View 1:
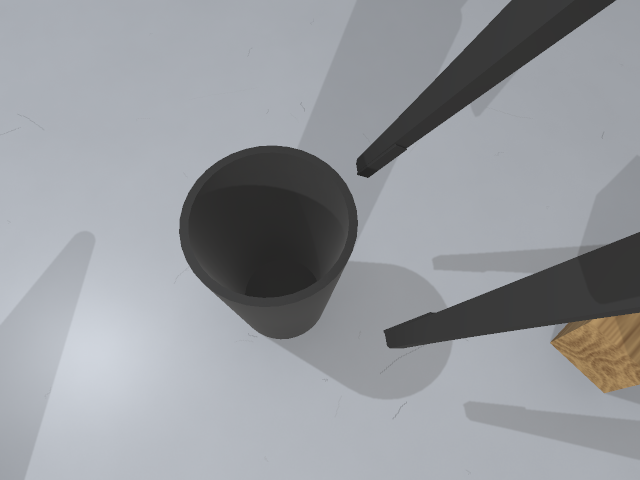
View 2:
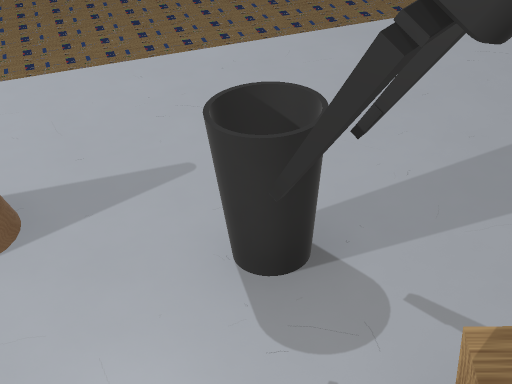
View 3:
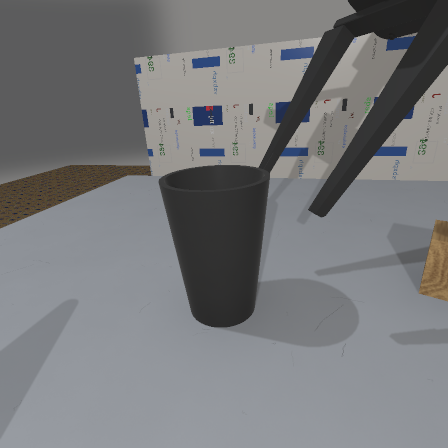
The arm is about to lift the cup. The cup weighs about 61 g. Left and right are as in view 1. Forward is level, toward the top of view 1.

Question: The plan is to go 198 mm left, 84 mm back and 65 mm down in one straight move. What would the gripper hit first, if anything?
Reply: The cup
